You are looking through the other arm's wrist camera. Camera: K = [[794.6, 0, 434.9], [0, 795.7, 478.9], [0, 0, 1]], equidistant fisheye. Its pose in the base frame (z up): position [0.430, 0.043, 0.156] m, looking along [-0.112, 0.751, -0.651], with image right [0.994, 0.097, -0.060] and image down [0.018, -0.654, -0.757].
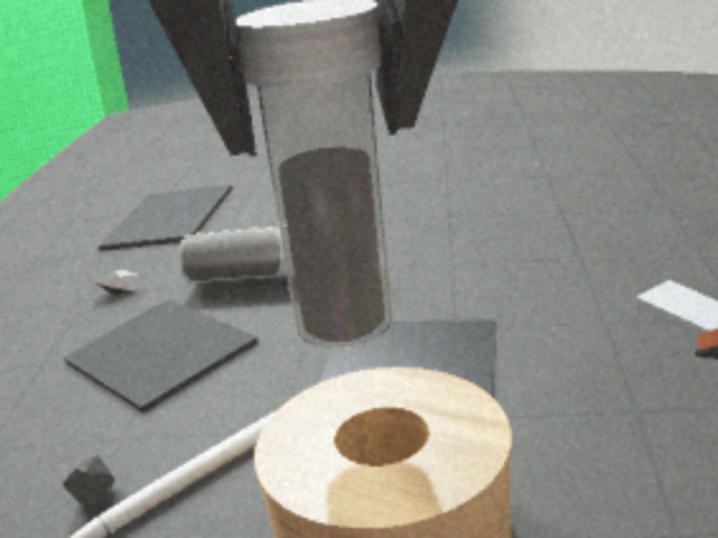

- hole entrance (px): (381, 435)
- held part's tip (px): (344, 324)
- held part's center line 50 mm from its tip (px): (319, 129)
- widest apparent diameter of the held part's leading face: 87 px
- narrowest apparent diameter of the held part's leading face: 45 px
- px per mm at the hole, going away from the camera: 2.4
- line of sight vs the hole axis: 53°
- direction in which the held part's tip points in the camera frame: [0.05, 0.73, 0.69]
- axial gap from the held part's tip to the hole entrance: 27 mm
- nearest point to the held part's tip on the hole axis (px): (370, 344)
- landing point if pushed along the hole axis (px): (357, 412)
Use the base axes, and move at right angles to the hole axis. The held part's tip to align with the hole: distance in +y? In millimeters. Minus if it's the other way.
-10
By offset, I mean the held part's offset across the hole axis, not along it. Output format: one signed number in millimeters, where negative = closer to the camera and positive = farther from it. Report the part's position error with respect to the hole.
11
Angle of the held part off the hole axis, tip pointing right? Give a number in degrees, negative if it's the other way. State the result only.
0
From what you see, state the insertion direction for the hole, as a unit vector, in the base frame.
[0.00, 0.00, -1.00]
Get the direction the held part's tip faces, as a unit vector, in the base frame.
[-0.02, 0.05, -1.00]
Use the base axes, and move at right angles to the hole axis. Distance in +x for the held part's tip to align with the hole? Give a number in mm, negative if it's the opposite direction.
8
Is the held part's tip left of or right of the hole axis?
left
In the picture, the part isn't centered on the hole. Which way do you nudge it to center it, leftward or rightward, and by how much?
Rightward, 5 mm
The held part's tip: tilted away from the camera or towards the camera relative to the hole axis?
away
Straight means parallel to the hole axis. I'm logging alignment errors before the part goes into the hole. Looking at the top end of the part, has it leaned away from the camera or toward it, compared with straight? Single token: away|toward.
toward
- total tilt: 3°
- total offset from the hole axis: 12 mm
